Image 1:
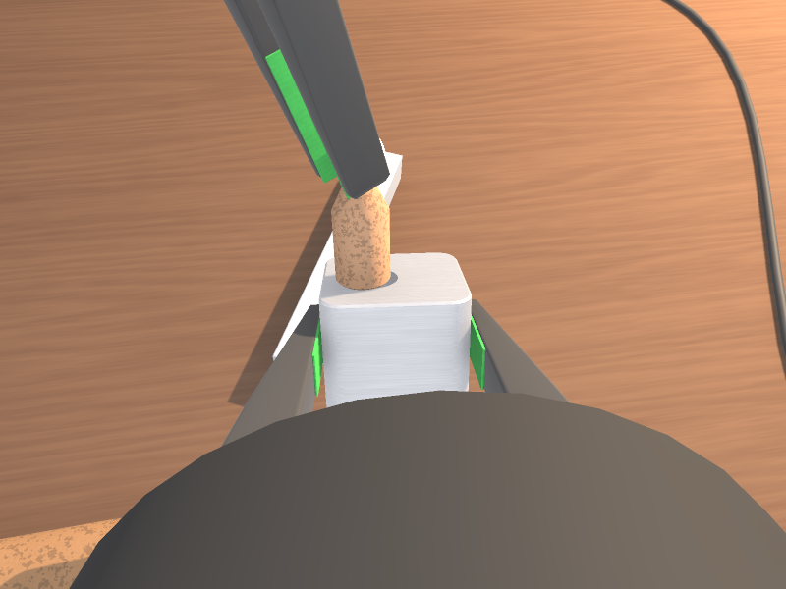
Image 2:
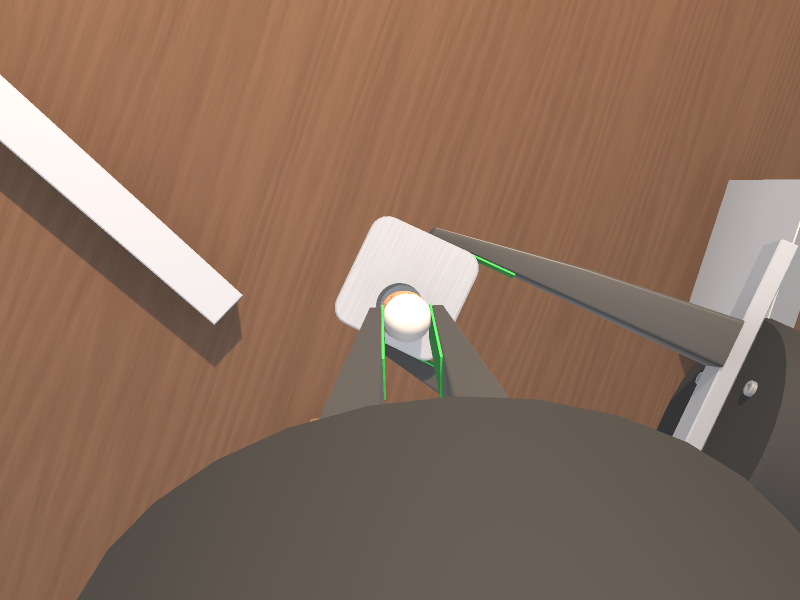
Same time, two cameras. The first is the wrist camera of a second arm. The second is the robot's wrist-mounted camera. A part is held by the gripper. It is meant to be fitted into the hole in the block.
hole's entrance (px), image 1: (369, 278)
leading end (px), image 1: (363, 277)
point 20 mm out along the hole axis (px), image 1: (366, 208)
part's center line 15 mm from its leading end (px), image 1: (361, 227)
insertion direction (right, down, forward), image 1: [0.02, 0.92, 0.39]
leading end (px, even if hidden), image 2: (402, 313)
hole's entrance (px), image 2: (399, 306)
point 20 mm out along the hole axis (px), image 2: (393, 304)
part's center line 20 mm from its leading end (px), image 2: (404, 315)
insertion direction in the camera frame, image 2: [0.09, 0.04, 1.00]
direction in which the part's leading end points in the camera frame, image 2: [-0.03, -0.01, 1.00]
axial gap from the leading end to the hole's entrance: 1.0 mm
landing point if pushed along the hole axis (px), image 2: (402, 313)
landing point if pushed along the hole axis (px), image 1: (363, 280)

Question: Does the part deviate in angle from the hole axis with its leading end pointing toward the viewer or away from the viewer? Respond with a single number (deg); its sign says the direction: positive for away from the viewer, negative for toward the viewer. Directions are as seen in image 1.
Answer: 8

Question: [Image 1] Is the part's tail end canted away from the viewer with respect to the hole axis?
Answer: no

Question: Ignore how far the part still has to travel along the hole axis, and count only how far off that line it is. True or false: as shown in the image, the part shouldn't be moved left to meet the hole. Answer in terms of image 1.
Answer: True

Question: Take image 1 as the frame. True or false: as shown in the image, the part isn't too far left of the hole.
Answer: False

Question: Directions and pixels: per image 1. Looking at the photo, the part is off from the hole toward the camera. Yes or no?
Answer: Yes

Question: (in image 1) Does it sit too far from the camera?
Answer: No.
